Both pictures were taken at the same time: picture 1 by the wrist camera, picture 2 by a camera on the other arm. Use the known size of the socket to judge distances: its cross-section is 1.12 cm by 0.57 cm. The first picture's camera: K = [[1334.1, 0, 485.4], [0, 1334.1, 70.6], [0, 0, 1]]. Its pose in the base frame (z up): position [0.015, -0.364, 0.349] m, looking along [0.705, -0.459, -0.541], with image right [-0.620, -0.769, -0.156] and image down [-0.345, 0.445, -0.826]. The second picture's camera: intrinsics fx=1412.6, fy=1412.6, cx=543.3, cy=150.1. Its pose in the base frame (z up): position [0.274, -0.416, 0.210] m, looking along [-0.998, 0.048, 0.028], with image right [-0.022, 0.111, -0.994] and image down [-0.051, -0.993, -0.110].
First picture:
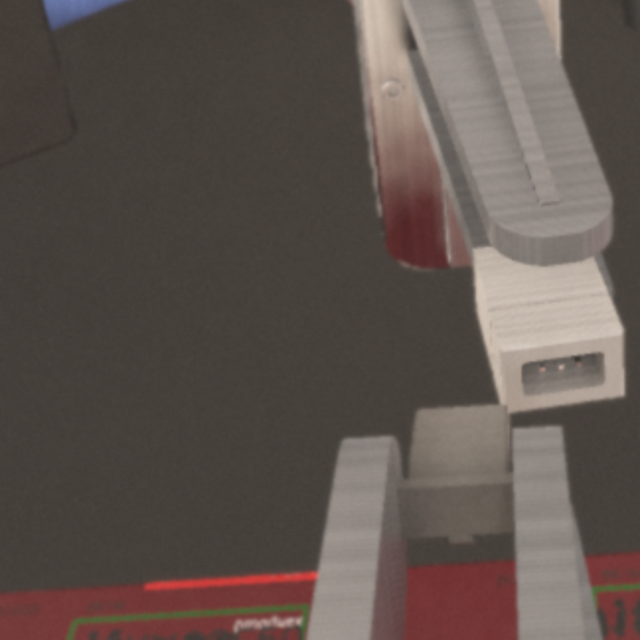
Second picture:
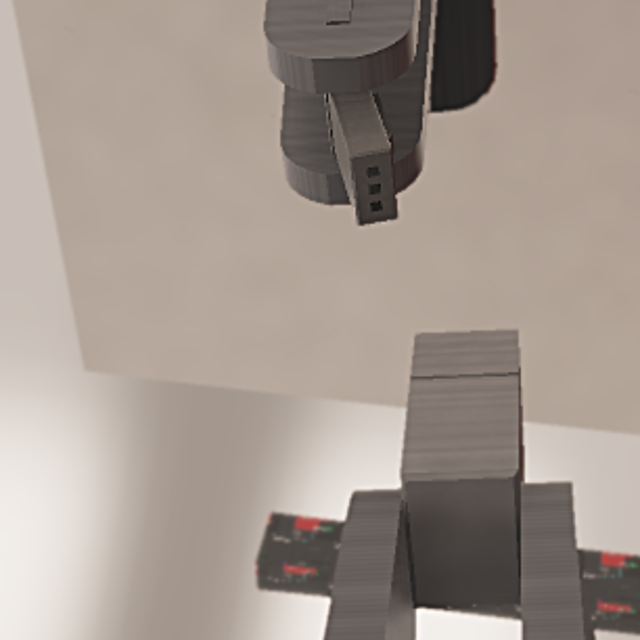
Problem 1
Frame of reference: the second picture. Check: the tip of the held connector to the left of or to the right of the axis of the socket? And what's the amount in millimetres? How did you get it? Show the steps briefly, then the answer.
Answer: Tip at (374, 189), socket at (471, 392)
Gap along the axis ≈ 19.2 mm
Pushed straight in, it lands at (358, 274)
Its miss has a component of 124.8 px to the left
Scale that way ≈ 9.39 px/mm
Offset = 124.8 / 9.39 = 13.3 mm
So: left, 13.3 mm

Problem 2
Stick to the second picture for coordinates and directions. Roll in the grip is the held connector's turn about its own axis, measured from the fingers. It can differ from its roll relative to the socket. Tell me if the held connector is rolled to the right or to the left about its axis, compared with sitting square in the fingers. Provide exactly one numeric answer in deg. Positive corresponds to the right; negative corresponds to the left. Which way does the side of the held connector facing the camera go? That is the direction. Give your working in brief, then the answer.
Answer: Across its tip, its midline runs from (353, 193) to (395, 185)
Square in the fingers, that would run from (353, 193) to (395, 185)
So it's rolled about 0°
So: 0

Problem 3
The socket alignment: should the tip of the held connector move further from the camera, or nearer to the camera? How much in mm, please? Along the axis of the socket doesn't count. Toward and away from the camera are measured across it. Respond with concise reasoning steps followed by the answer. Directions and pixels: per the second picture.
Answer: The second picture: tip at (374, 189), socket at (471, 392)
The first picture: tip at (463, 426), socket at (563, 374)
Let g be the gap along the axis, d the offset away from the second picture's camera, and s the offset to the right in the second picture
s ≈ -13.3 mm
In the second picture it looks 22.9 mm out along the axis: 0.59 g - 0.81 d - 0.06 s = 22.9
In the first picture it looks -12.7 mm across the axis (right is positive): 1.0 d - 0.06 s = -12.7
Solving: g = 18.9 mm, d = -13.5 mm
So: further, 13.5 mm

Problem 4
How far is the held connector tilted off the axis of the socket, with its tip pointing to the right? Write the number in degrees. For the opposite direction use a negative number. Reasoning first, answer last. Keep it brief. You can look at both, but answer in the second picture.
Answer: Tip at (374, 189)
10 mm back along its center line: (359, 142)
If it were straight, that would be at (382, 151)
The difference has a component of 23.0 px to the left
At about 8.21 px/mm, that's 23.0 / 8.21 = 2.8 mm
Its rear end leans asin(2.8 / 10) = 16° that way, so its tip points to the right
So: 16

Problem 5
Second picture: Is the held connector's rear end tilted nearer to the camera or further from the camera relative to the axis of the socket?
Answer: nearer

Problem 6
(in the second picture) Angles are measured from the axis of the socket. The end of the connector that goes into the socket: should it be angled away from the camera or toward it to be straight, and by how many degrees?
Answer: Toward the camera, 6°
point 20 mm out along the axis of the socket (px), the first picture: (598, 482)
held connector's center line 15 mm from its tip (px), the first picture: (459, 493)
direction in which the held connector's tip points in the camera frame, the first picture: [0.01, -0.20, 0.98]
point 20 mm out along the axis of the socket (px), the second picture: (475, 294)
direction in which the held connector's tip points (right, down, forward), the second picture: [0.28, 0.54, -0.79]
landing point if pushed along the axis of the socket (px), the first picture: (441, 324)

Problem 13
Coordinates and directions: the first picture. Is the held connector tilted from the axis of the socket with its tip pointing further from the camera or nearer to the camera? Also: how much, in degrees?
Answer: further, 16°

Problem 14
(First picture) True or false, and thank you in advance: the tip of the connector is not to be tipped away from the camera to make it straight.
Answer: True
